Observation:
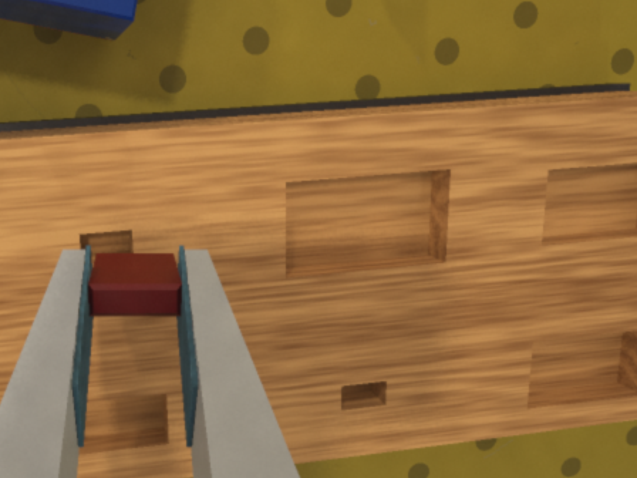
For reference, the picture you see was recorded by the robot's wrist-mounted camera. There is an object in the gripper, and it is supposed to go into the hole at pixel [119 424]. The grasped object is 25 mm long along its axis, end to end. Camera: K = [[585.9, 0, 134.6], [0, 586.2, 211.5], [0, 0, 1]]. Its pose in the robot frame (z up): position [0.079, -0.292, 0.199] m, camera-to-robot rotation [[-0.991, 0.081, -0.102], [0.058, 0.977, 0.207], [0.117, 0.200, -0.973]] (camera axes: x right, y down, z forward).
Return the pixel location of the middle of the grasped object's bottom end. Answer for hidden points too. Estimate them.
[135, 265]
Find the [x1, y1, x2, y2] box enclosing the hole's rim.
[67, 393, 169, 455]
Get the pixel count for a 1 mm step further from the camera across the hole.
3.7
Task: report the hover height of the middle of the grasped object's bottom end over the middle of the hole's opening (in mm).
9.0
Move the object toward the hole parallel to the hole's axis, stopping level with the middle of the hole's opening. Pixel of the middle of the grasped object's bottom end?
[130, 254]
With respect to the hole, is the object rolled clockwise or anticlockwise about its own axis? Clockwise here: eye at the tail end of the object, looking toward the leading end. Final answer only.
Clockwise
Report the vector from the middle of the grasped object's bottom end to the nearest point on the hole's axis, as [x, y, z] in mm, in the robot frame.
[5.3, 42.9, 0.0]
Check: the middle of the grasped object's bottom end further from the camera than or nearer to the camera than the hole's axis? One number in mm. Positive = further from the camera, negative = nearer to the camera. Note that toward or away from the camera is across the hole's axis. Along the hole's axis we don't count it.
-41.6
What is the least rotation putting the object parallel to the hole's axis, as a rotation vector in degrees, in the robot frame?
[-2, -7, 0]
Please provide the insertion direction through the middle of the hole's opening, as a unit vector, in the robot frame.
[0.00, 0.00, -1.00]
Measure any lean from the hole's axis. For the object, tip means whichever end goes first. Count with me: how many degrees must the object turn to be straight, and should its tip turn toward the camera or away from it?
3 degrees, toward the camera.
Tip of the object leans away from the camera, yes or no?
Yes
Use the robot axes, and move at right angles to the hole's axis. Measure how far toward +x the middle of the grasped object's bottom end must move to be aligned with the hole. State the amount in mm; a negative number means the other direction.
5.3
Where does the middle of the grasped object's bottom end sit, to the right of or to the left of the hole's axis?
Right
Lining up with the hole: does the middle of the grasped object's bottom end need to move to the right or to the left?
Left
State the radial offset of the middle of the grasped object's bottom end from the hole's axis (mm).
43.3
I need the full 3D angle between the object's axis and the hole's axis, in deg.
7
